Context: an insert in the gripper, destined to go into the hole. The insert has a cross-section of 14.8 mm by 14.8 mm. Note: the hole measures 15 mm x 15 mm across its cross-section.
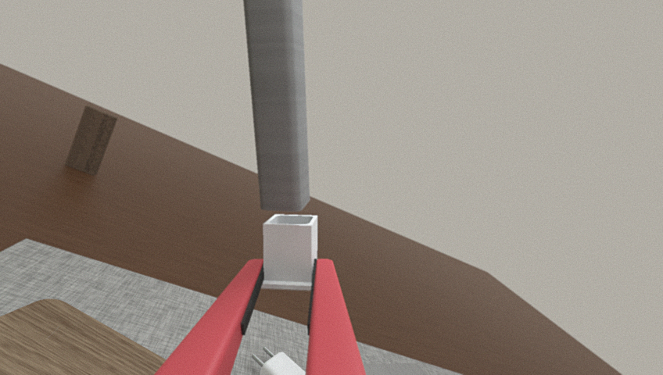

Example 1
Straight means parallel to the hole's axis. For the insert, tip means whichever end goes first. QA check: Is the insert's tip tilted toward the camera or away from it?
The tip is tilted 9.4° away from the camera.
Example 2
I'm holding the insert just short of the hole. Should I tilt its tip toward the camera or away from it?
Toward the camera.
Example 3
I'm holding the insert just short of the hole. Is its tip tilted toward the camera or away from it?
Away from the camera.
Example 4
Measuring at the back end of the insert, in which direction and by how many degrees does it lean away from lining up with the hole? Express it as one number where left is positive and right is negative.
+3.0°
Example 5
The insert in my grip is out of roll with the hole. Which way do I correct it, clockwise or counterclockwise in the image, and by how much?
Counterclockwise, by 7.2°.
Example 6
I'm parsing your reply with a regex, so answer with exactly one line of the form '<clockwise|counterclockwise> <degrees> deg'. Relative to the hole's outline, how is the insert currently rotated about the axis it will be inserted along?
clockwise 7.2 deg
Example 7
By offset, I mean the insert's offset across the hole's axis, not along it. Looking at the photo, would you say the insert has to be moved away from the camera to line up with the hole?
Yes
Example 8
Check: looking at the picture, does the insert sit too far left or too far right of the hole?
Too far left
